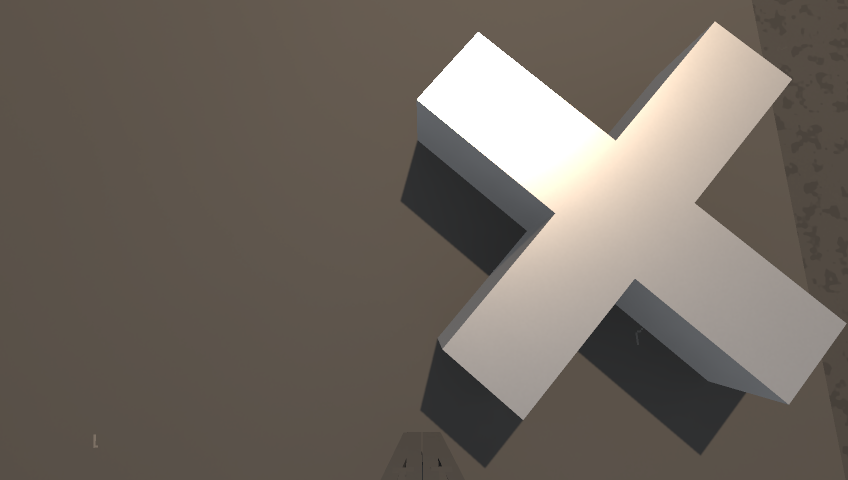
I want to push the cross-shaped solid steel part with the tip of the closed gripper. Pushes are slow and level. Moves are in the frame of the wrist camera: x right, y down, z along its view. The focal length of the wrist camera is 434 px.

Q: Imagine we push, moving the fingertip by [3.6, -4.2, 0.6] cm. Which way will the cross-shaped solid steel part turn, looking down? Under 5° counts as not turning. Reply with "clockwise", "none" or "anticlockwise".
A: none
